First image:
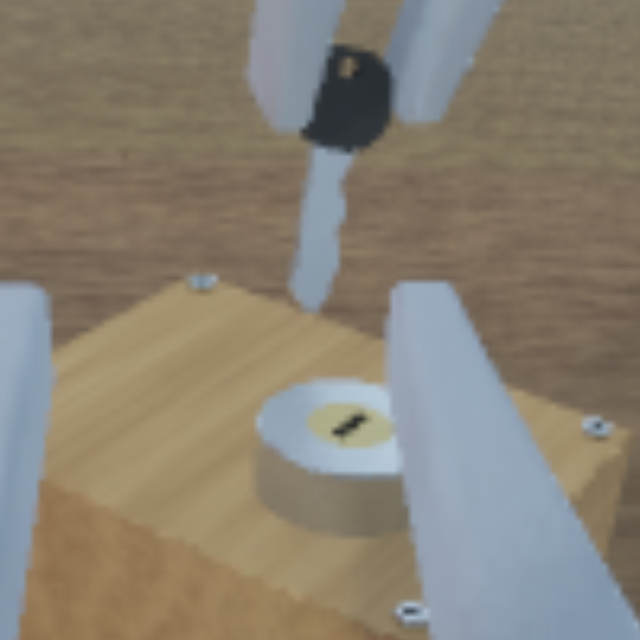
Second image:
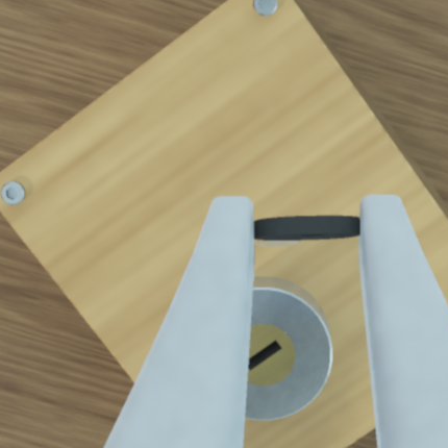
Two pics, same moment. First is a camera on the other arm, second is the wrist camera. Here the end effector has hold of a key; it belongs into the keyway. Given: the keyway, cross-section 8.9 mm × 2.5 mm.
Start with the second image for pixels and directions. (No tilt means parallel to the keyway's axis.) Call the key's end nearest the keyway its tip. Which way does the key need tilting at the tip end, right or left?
Right
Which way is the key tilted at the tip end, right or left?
Left
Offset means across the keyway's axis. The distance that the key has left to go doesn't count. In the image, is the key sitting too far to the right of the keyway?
Yes
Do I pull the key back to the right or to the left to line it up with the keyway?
left
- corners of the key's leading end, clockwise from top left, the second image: [267, 237], [279, 236], [279, 246], [268, 246]
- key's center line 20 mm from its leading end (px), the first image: [327, 196]
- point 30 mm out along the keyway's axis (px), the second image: [257, 399]
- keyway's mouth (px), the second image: [263, 355]
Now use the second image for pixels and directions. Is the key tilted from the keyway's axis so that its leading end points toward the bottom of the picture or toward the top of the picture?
down
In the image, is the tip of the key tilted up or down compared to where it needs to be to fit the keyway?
down
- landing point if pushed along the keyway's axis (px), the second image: [274, 235]
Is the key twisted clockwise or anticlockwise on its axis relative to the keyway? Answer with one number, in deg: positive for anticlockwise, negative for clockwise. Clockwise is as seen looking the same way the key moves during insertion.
-35
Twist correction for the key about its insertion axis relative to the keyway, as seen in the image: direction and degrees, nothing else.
counterclockwise 35°
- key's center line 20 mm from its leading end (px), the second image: [289, 235]
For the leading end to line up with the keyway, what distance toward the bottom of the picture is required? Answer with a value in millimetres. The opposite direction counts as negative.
+27.1
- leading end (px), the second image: [273, 241]
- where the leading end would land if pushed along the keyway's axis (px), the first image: [305, 347]
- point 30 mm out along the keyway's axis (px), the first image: [370, 259]
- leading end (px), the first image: [308, 308]
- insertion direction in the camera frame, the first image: [-0.06, 0.87, 0.49]
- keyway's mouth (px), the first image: [350, 425]
